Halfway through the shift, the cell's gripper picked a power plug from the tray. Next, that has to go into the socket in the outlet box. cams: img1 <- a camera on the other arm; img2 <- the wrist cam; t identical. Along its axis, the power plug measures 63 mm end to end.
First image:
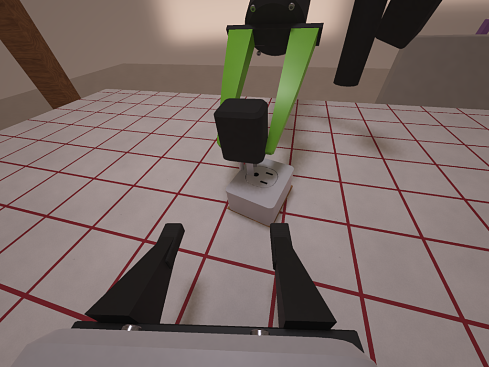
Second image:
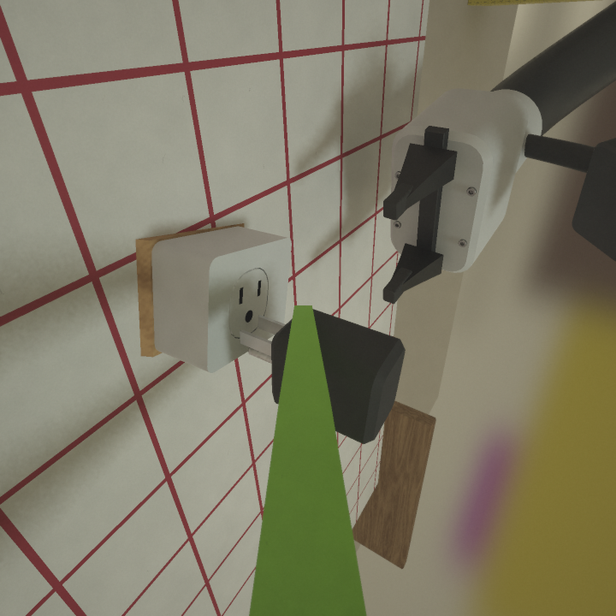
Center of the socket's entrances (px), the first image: [261, 176]
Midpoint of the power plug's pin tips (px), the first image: [247, 170]
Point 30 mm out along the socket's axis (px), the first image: [261, 150]
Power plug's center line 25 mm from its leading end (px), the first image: [245, 148]
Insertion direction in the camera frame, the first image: [0.06, 0.68, 0.73]
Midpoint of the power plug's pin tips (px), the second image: [250, 338]
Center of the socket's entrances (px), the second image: [249, 303]
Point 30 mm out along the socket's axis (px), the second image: [312, 323]
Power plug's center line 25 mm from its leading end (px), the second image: [300, 358]
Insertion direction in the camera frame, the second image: [-0.87, -0.27, 0.41]
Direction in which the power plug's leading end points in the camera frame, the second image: [-0.87, -0.30, 0.40]
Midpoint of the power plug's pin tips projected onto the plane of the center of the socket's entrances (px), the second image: [246, 337]
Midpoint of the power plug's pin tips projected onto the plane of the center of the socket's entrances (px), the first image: [247, 171]
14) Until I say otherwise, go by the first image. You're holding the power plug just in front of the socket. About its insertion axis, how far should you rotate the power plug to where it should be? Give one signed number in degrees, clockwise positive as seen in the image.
+12°
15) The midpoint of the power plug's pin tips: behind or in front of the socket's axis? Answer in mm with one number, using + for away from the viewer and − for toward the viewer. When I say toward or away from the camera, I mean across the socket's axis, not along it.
+7.8
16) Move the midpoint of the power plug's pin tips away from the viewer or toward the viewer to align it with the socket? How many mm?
Toward, 7.8 mm
